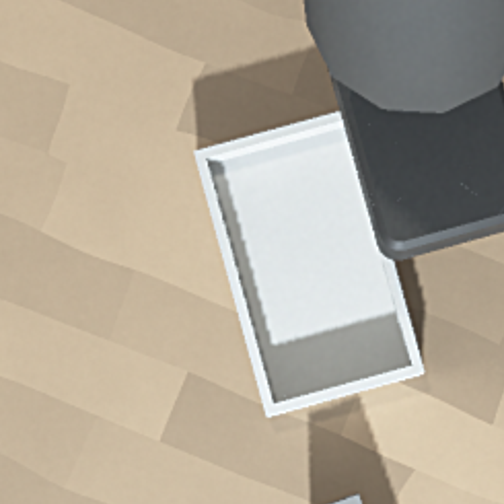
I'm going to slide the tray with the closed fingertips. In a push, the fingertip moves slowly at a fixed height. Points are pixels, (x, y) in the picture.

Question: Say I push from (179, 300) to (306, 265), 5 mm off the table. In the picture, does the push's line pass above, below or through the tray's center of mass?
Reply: Through it

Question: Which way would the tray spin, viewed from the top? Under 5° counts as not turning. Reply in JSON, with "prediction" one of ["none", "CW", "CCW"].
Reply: {"prediction": "none"}
